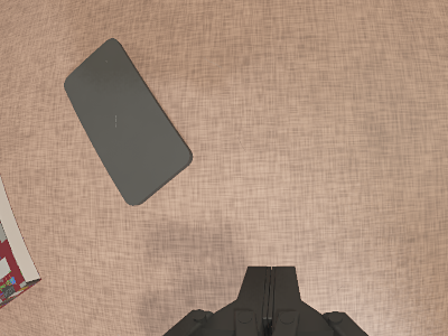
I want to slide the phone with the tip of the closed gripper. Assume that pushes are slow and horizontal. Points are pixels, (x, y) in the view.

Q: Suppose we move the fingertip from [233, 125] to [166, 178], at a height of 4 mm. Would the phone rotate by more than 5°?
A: Yes.

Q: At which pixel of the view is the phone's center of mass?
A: [120, 116]

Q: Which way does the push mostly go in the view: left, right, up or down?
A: left
